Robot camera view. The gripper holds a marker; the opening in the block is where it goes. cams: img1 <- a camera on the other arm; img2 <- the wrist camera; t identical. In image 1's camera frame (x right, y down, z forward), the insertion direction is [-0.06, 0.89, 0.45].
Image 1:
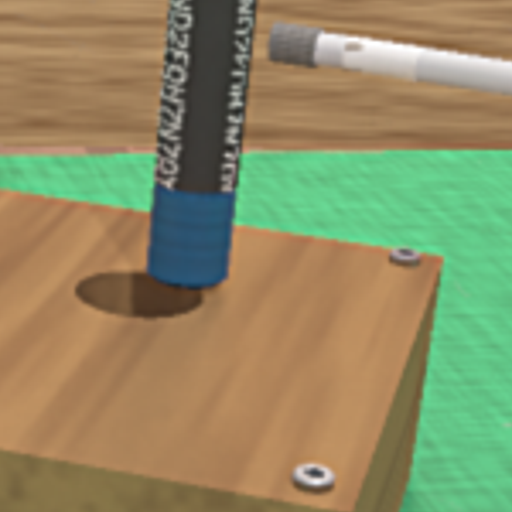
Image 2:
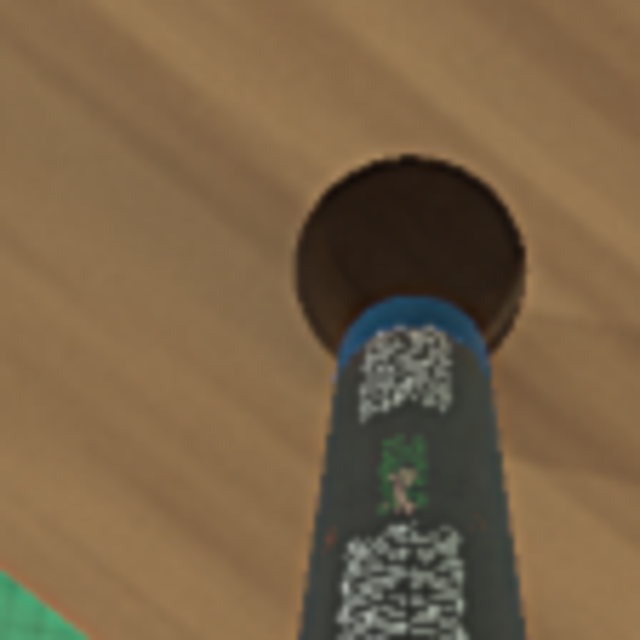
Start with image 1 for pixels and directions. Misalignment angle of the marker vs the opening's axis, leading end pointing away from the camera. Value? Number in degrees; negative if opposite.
-2.4
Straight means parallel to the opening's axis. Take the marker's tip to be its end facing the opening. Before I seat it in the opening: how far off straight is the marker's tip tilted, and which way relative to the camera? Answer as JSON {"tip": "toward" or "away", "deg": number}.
{"tip": "toward", "deg": 2.4}
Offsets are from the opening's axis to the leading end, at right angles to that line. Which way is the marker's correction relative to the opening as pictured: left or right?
Left
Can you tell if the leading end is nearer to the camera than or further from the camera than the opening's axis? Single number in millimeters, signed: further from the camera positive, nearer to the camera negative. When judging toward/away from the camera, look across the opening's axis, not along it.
3.6
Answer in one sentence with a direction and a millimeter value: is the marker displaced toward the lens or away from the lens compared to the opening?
It is displaced 3.6 mm away from the lens.
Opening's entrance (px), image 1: (139, 293)
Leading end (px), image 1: (186, 278)
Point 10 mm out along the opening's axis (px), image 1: (144, 228)
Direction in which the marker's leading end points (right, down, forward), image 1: [-0.07, 0.91, 0.41]
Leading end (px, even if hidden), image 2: (413, 368)
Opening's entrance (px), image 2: (410, 271)
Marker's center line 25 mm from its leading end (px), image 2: (413, 438)
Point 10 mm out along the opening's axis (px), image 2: (405, 289)
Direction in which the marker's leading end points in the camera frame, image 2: [-0.01, -0.15, 0.99]
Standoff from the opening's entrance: 1.6 mm
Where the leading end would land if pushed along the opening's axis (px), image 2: (414, 365)
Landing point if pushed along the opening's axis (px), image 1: (185, 288)
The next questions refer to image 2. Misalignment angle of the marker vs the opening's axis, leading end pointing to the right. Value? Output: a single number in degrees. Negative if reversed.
-1.9
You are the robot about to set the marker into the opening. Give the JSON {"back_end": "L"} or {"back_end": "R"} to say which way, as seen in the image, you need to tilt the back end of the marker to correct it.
{"back_end": "L"}
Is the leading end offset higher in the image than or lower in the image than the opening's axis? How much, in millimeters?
7.6 mm lower
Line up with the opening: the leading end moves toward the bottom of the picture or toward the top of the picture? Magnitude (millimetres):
7.6 mm up
